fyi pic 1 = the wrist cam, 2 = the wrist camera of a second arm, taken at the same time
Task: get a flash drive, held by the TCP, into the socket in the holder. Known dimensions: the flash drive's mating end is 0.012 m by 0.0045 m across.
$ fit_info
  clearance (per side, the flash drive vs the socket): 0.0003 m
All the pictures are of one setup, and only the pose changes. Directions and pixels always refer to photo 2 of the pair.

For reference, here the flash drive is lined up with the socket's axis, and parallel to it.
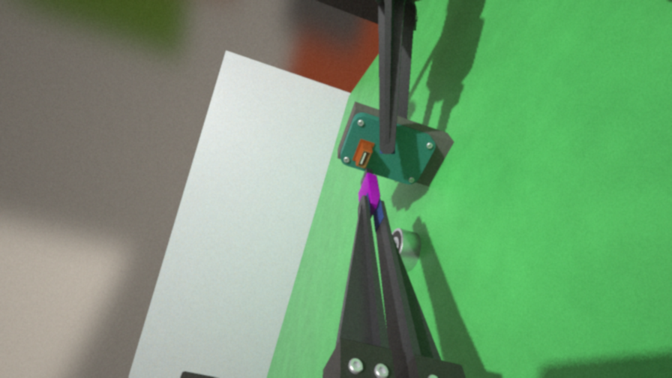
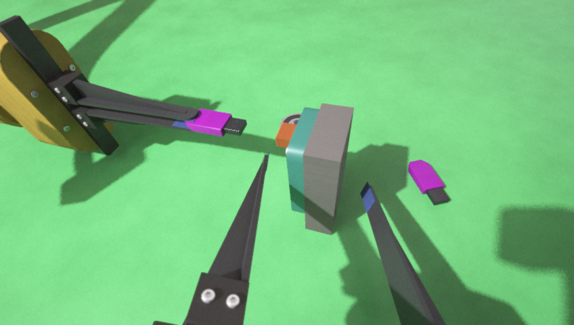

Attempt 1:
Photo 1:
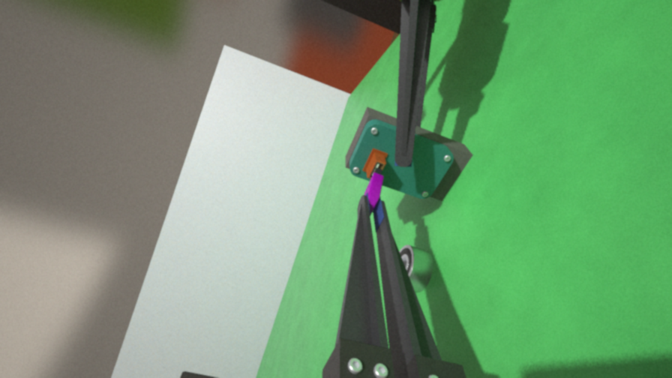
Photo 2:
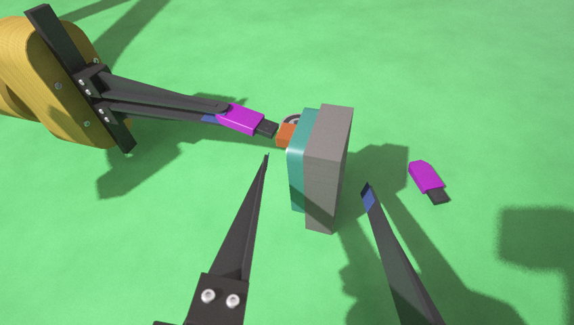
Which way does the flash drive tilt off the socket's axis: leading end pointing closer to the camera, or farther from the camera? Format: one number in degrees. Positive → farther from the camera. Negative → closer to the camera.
4

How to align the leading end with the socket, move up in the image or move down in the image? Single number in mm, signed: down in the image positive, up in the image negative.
1.2

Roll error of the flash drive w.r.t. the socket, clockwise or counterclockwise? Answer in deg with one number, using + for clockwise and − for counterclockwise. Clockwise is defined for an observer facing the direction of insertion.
-2
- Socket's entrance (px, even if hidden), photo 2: [279, 134]
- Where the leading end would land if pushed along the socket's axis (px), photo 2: [280, 132]

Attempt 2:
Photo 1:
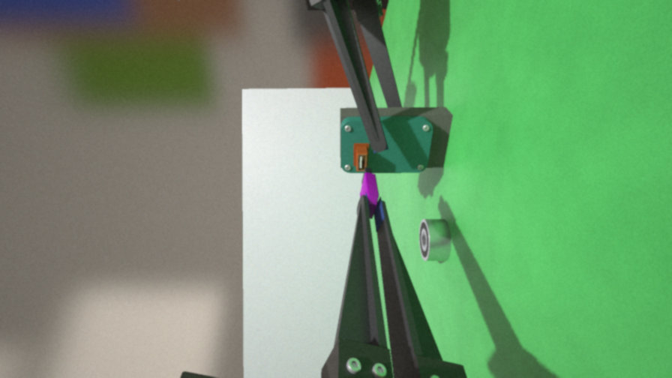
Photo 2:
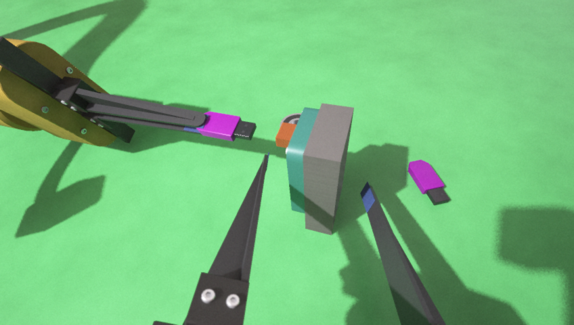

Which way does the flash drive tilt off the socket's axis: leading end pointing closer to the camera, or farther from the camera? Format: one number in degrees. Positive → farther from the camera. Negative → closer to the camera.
0

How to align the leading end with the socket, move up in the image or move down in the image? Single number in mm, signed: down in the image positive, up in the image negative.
-1.6

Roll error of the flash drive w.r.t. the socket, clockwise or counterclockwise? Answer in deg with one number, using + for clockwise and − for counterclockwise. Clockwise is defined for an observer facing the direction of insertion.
11
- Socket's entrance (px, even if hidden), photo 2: [279, 134]
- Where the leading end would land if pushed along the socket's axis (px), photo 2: [279, 136]

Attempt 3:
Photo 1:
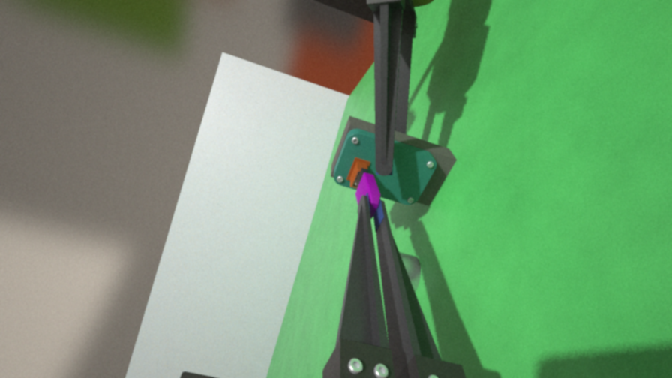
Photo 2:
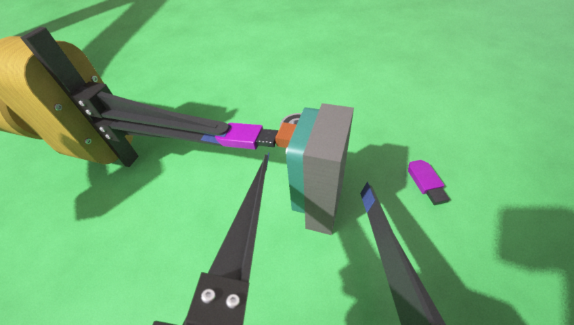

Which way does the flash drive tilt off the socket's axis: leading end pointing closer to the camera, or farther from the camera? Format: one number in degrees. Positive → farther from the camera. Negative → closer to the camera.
-2

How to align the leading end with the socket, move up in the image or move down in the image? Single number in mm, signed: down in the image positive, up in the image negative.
-3.3

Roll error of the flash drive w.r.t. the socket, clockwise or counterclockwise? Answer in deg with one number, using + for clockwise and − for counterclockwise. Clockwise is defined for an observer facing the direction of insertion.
0
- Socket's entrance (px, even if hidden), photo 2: [279, 134]
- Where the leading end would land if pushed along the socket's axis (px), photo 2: [277, 138]

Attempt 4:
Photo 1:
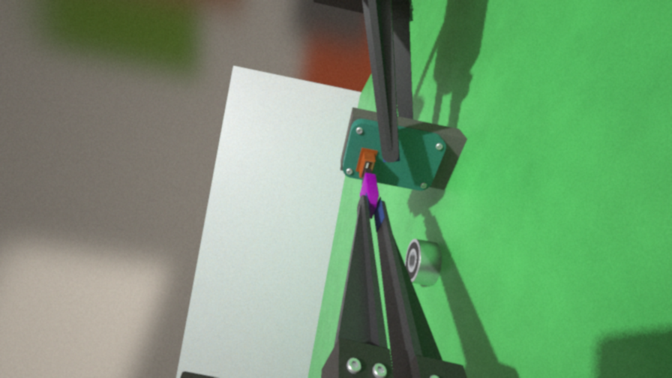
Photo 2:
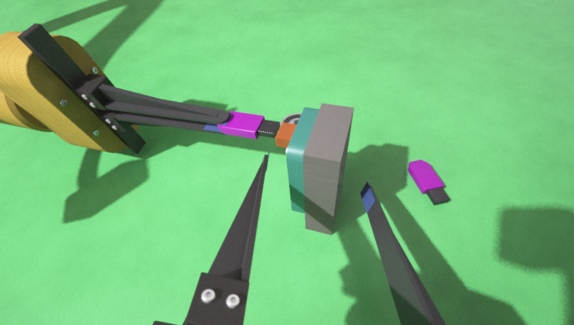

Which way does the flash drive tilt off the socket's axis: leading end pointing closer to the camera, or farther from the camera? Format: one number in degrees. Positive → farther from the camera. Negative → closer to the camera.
0

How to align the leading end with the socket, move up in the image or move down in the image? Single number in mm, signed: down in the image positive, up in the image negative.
2.4

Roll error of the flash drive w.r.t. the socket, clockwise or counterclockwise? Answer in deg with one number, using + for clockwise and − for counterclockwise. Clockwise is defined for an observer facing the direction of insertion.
0
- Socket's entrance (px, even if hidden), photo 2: [279, 134]
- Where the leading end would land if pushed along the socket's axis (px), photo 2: [280, 130]
